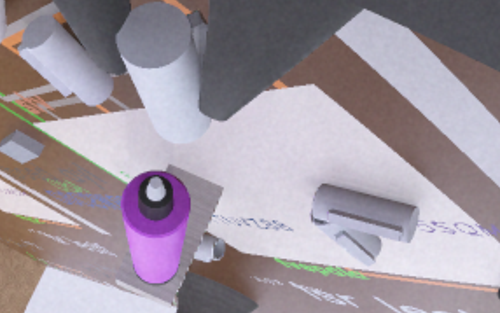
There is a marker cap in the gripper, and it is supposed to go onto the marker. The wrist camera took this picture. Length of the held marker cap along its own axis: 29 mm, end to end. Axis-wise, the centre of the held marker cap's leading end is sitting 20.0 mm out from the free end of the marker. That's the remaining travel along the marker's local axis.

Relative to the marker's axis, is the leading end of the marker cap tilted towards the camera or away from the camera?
towards
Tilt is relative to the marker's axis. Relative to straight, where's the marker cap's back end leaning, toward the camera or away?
It's leaning away from the camera.
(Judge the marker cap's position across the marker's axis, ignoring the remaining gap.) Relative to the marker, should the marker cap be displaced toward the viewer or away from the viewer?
Toward the viewer
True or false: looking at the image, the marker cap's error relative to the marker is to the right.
True
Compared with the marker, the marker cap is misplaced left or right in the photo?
Right
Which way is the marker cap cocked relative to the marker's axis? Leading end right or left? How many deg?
right, 10 degrees
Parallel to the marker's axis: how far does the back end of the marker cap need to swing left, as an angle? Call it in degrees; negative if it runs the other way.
-10
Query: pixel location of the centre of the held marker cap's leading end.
(182, 115)
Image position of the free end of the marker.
(155, 182)
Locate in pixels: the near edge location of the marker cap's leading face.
(180, 144)
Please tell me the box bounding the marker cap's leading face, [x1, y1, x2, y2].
[152, 88, 212, 144]
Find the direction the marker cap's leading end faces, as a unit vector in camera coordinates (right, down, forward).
[0.18, 0.39, 0.90]
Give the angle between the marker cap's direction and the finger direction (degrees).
10 degrees
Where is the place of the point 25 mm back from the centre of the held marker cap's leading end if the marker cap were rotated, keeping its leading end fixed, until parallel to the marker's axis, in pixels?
(188, 55)
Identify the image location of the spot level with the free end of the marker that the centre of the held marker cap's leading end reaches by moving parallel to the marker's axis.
(179, 150)
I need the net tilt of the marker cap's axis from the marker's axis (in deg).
10 degrees
